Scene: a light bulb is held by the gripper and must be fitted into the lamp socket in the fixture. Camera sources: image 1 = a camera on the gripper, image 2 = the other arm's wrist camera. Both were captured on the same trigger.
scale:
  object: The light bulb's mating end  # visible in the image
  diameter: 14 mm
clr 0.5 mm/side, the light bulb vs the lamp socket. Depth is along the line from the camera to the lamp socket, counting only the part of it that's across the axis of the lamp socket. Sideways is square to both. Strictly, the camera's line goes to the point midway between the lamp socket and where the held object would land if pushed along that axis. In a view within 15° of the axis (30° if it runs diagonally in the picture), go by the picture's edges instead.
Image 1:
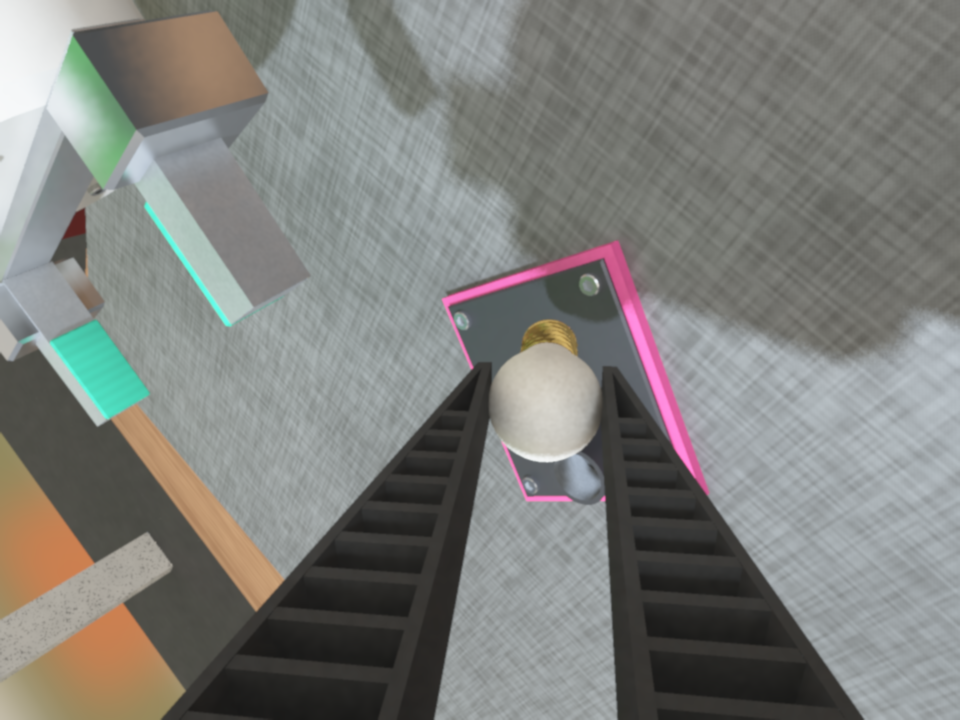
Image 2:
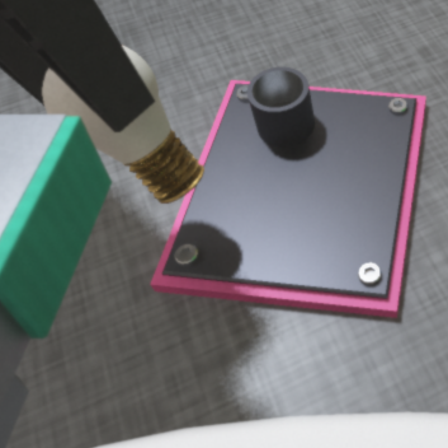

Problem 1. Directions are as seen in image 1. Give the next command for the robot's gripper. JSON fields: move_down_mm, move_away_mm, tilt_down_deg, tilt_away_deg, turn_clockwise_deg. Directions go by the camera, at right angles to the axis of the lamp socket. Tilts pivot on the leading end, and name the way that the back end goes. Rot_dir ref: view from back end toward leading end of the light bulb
{"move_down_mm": 31.0, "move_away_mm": 30.0, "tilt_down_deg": -23, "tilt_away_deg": 21, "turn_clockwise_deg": 0}
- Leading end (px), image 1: (549, 343)
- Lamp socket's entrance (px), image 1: (576, 476)
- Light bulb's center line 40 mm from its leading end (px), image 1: (543, 432)
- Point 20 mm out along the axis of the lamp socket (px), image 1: (537, 516)
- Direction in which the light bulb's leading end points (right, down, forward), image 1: [0.12, -0.46, 0.88]
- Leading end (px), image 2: (182, 185)
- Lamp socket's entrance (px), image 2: (277, 88)
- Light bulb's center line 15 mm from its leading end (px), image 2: (143, 140)
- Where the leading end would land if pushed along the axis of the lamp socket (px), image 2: (188, 199)
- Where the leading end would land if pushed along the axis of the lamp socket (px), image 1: (562, 334)
